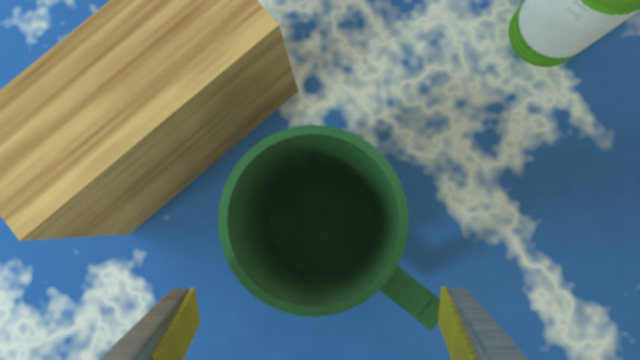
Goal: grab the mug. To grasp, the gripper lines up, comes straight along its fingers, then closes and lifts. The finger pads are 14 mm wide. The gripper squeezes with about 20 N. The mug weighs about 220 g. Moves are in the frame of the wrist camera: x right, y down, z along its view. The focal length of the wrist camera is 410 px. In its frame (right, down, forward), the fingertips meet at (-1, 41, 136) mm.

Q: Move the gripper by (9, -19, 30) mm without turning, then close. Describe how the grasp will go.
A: A finger hits the mug on the way in.
